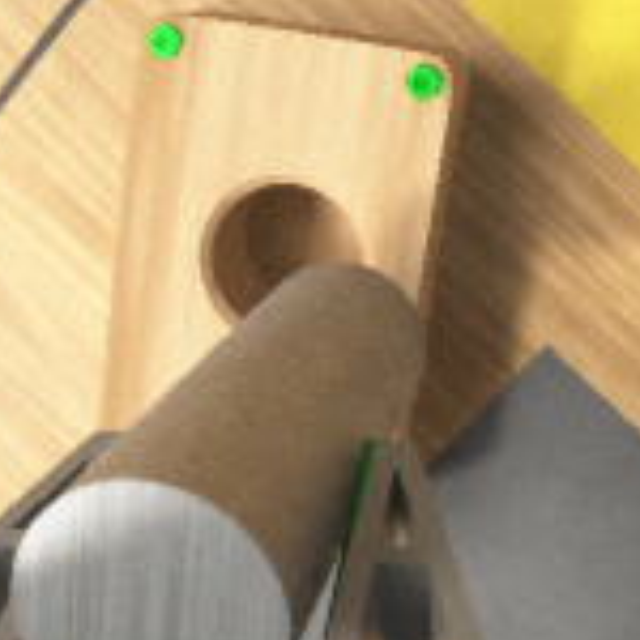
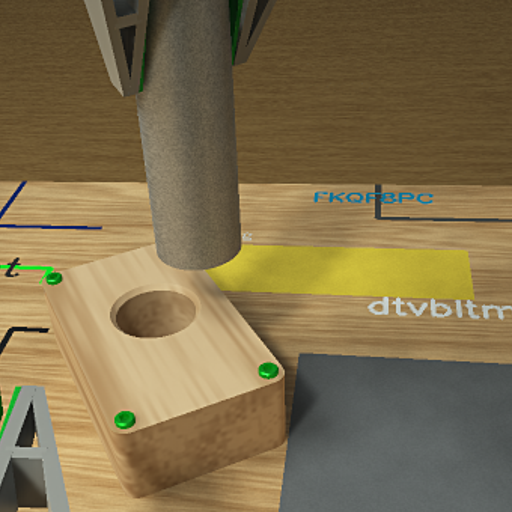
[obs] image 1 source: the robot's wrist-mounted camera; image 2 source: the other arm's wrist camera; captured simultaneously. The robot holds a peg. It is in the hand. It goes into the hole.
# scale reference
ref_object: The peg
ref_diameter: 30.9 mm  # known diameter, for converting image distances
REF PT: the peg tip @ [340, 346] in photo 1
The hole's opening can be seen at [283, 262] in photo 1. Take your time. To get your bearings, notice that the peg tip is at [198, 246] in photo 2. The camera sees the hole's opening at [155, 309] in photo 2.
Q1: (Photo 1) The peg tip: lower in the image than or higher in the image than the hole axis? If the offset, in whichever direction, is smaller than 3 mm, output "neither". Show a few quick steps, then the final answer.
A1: Tip at [340, 346], hole at [283, 262]
Gap along the axis ≈ 26.4 mm
Pushed straight in, it lands at [365, 312]
Its miss has a component of 49.7 px down in the image
Scale that way ≈ 4.96 px/mm
Offset = 49.7 / 4.96 = 10.0 mm
So: lower
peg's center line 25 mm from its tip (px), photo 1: [312, 385]
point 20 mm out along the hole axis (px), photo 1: [259, 284]
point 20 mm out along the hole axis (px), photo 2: [148, 265]
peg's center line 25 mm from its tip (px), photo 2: [193, 183]
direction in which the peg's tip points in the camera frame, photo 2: [0.09, 0.76, 0.64]
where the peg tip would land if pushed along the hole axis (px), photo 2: [204, 305]
